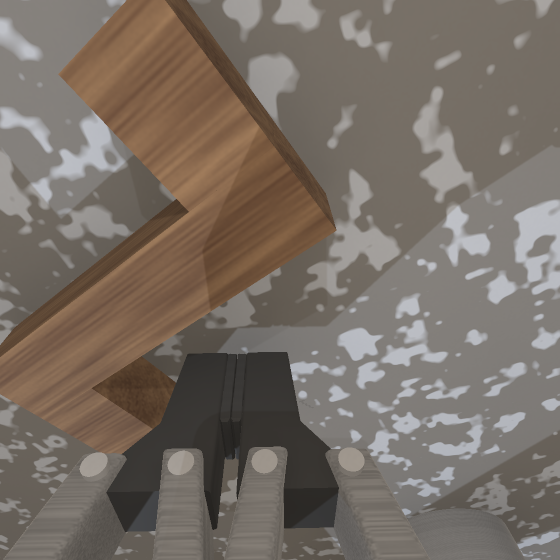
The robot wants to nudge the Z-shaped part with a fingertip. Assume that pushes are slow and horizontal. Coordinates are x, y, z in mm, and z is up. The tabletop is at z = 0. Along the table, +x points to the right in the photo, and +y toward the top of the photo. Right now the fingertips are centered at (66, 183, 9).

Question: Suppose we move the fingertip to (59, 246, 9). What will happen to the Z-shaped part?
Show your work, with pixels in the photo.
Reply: The push goes from (239, 373) to (174, 96).
In the photo, it goes mostly up.
The center of mass is at (144, 288).
The push's line passes right of the center of mass.
Pushing up, right of the center of mass, turns it counterclockwise.
Answer: It slides, and turns counterclockwise by about 25° (seen from above).
